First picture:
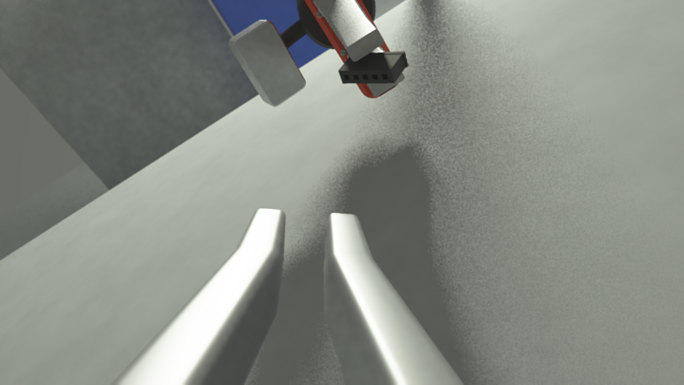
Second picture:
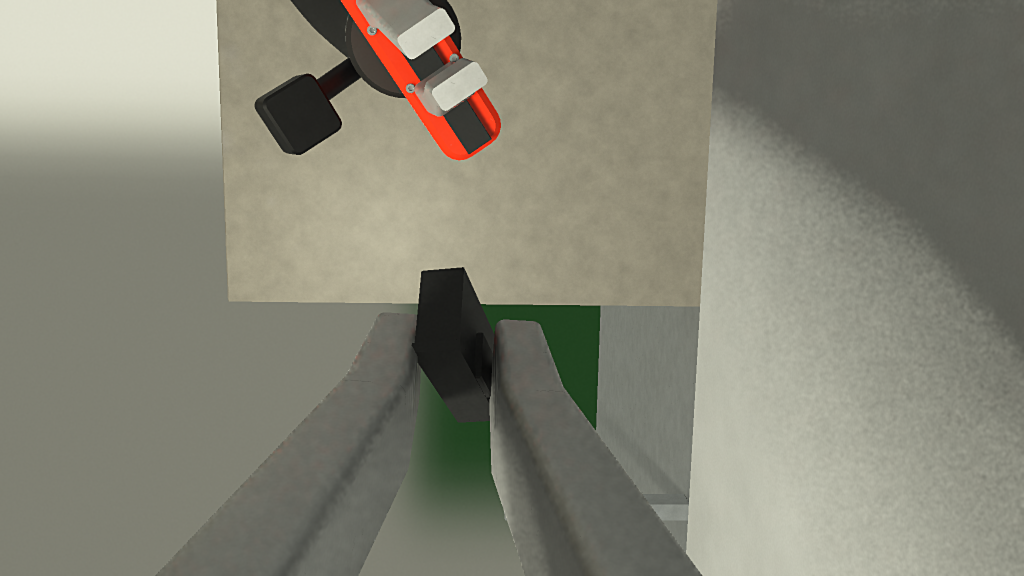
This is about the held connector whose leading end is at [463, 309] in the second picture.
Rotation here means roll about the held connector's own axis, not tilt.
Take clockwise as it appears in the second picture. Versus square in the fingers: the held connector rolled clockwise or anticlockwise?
anticlockwise
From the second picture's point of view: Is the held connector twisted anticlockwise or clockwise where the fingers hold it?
anticlockwise
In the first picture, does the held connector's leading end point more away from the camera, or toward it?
toward
